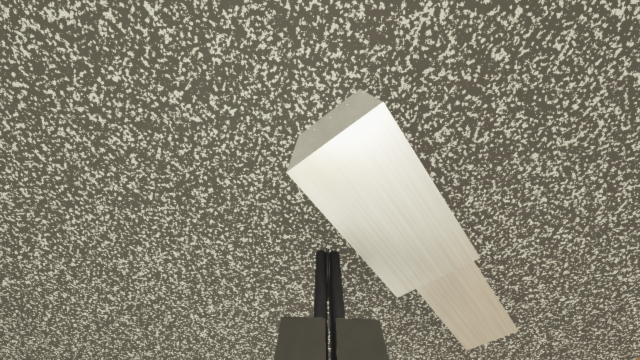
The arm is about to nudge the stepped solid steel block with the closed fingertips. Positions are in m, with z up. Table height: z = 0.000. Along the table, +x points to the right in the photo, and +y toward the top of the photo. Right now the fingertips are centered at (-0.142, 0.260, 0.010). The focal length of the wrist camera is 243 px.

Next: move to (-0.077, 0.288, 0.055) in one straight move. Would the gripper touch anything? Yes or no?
Yes
